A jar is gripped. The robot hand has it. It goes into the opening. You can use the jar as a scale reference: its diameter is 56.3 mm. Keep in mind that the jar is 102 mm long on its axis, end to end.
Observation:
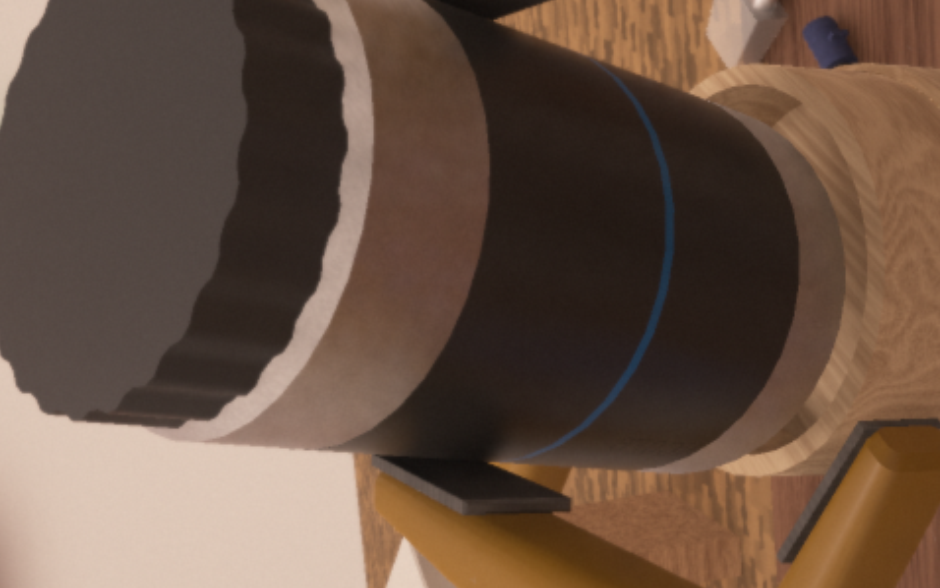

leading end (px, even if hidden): (675, 287)
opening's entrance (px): (733, 268)
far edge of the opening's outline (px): (632, 267)
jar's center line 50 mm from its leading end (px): (445, 238)
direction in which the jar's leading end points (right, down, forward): [0.79, 0.16, 0.59]
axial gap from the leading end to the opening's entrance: 11.5 mm
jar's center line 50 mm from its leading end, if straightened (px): (369, 280)
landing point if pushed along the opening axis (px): (739, 289)
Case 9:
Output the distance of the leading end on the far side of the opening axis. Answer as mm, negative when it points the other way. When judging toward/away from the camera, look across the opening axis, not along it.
-1.5
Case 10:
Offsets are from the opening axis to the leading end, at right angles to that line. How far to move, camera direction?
1.5 mm away from the camera.
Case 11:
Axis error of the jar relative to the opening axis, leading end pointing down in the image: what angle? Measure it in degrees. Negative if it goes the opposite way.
7
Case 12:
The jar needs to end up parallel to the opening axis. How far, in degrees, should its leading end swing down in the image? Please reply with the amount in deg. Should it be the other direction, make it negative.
-7
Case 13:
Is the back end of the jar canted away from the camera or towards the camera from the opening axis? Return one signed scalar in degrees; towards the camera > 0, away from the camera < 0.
21
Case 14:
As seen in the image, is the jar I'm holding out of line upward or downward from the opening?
downward
